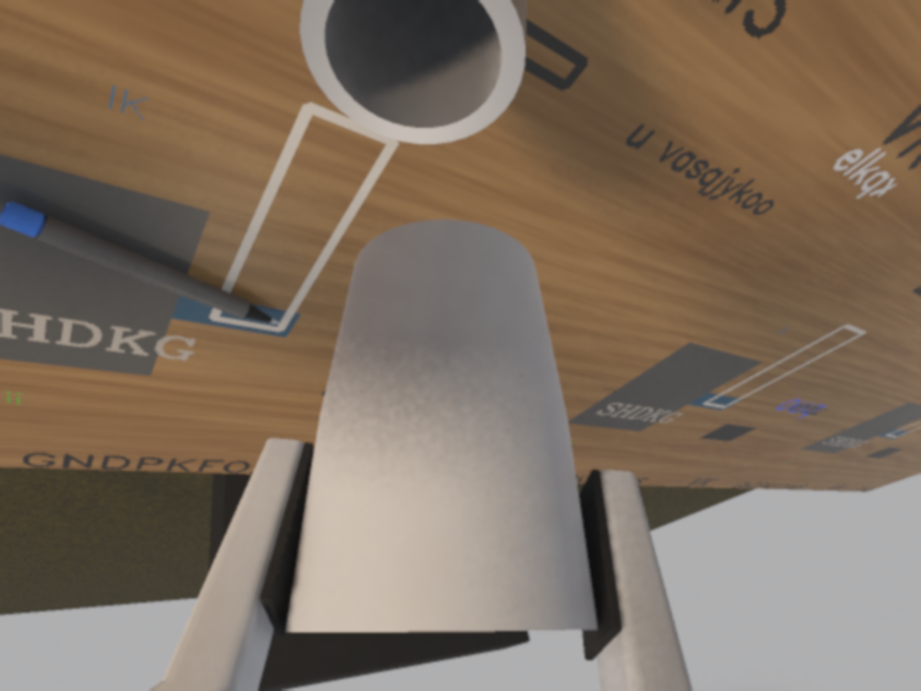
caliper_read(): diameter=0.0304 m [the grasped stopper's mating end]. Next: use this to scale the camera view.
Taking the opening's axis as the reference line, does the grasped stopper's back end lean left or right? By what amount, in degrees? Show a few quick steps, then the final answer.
Leading end at (445, 278)
30 mm back along its center line: (443, 490)
If it were straight, that would be at (423, 490)
The difference has a component of 19.8 px right
At about 8.39 px/mm, that's 19.8 / 8.39 = 2.4 mm
Its back end leans asin(2.4 / 30) = 5° that way, so its leading end points left
Answer: Right, 5 degrees

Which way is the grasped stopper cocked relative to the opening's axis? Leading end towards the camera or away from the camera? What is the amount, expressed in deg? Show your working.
If it were straight, the grasped stopper would be seen about 57° from end-on
It's seen about 56° from end-on
Its back end leans 57 - 56 = 1° towards the camera, so its leading end points away from the camera
Answer: Away, 1 degree

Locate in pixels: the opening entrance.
(413, 58)

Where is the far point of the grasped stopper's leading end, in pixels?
(435, 322)

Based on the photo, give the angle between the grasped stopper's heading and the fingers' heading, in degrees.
17 degrees

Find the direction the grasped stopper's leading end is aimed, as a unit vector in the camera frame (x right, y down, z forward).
[-0.01, -0.89, 0.45]

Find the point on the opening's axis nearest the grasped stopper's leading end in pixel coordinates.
(377, 269)

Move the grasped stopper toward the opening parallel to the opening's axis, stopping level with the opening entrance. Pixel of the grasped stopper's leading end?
(467, 66)
